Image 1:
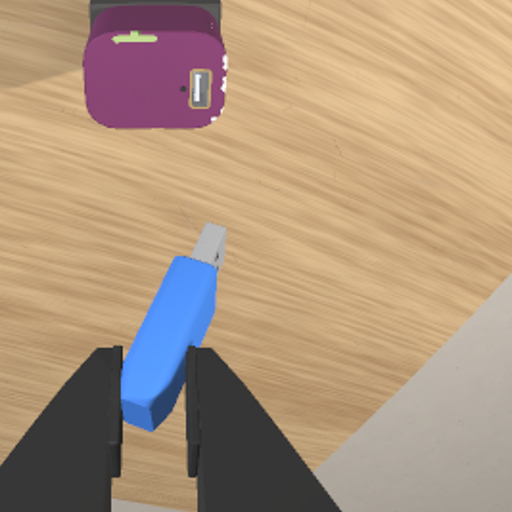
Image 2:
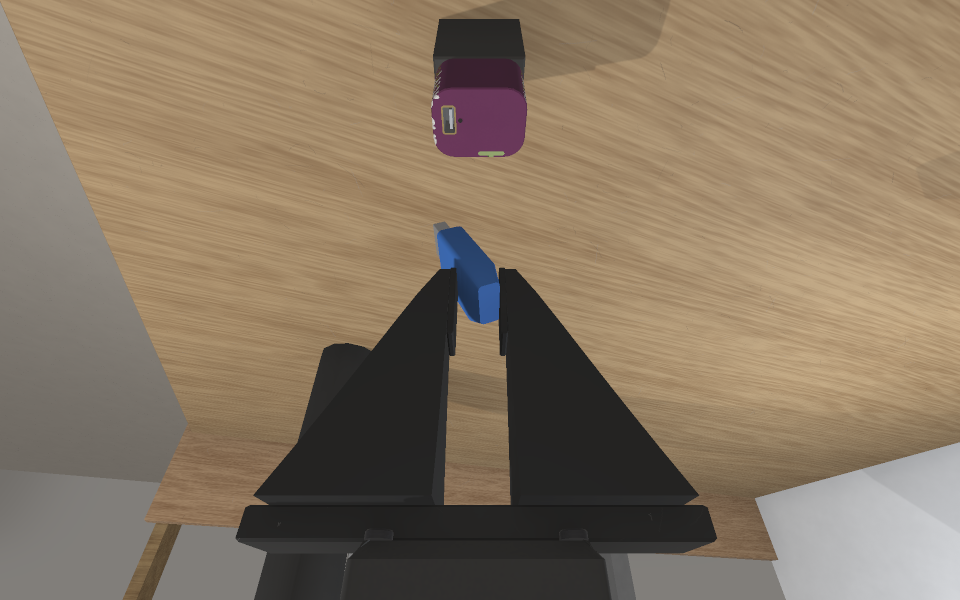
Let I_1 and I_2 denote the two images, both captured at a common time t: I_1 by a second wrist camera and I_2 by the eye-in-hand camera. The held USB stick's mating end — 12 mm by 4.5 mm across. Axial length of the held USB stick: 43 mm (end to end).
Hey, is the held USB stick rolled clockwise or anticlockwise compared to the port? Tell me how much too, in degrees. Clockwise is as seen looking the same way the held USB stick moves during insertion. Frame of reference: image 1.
0°
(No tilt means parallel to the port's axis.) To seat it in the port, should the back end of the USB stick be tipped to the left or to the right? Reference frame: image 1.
right
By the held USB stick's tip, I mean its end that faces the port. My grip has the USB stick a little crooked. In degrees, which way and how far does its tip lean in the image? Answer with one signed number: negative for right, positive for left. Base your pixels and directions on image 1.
-25°
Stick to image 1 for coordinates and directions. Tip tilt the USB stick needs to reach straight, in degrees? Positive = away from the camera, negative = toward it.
+13°
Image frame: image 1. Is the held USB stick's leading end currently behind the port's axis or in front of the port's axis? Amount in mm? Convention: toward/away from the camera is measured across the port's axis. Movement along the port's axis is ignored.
behind, 0.2 mm
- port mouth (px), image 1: [200, 89]
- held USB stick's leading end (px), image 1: [215, 241]
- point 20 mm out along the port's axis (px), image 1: [204, 115]
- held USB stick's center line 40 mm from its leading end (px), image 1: [143, 400]
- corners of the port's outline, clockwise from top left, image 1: [192, 71], [209, 71], [207, 106], [191, 106]
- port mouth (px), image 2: [448, 120]
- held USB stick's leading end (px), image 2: [440, 238]
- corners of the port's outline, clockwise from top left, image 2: [442, 107], [453, 107], [455, 133], [444, 133]
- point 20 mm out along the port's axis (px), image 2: [446, 143]
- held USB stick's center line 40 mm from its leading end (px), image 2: [485, 297]
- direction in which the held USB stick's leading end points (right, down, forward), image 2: [-0.38, -0.53, 0.76]
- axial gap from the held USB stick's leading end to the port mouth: 81.7 mm
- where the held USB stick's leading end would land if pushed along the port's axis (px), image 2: [450, 119]
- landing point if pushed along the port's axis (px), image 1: [197, 90]
